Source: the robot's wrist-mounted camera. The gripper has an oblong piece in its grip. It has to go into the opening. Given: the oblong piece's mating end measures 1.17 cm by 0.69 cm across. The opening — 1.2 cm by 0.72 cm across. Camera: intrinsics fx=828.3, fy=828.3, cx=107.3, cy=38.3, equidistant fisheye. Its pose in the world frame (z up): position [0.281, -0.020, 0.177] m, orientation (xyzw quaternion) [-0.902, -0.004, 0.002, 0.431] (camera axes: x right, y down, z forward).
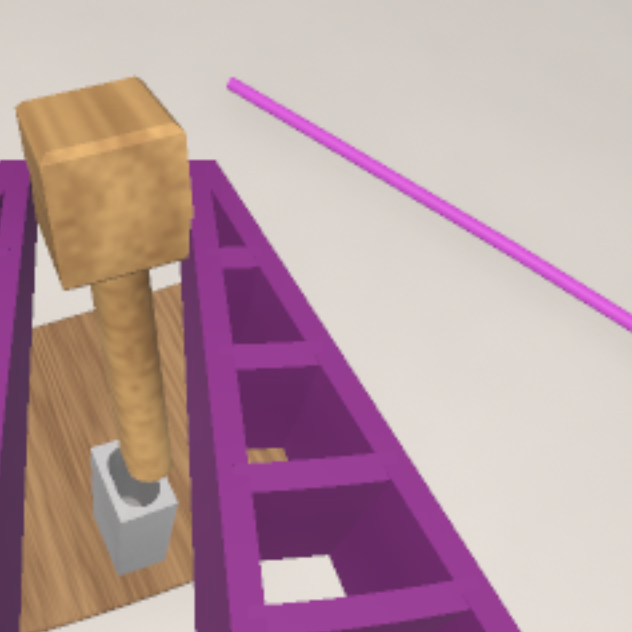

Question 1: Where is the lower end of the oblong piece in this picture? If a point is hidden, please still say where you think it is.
(145, 454)
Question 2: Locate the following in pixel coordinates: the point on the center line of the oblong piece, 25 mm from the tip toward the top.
(127, 337)
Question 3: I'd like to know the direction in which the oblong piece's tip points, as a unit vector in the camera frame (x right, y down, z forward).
[0.12, 0.93, 0.35]
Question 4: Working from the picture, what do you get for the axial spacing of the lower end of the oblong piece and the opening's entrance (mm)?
13
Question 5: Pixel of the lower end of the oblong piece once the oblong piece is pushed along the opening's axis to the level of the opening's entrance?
(142, 483)
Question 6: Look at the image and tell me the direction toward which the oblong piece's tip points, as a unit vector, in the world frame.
[0.13, -0.31, -0.94]
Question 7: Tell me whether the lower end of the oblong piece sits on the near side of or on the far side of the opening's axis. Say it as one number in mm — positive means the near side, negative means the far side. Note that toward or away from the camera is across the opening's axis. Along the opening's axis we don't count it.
+1
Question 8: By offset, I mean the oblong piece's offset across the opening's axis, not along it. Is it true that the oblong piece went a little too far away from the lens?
No
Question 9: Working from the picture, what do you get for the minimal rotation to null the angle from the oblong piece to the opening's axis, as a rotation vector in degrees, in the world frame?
[18, 7, 0]
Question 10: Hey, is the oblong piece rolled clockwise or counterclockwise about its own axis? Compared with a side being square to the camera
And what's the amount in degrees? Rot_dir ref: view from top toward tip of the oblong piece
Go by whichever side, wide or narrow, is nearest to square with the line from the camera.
11° counterclockwise
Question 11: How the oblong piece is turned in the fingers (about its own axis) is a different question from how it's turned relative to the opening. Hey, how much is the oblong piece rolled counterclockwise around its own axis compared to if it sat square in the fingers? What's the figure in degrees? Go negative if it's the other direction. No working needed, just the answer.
+15
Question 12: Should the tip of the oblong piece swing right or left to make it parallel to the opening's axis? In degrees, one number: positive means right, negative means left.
-9
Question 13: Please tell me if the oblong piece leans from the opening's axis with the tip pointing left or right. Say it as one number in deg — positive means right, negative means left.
+9
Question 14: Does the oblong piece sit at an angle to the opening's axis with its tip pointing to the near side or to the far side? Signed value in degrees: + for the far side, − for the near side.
-18
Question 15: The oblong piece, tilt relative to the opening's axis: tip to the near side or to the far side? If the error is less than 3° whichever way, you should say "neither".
near side
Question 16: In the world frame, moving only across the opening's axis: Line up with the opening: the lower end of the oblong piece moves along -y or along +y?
+y
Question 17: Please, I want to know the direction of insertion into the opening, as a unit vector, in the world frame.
[0.00, 0.00, -1.00]
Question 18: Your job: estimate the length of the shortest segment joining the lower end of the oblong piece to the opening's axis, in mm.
2
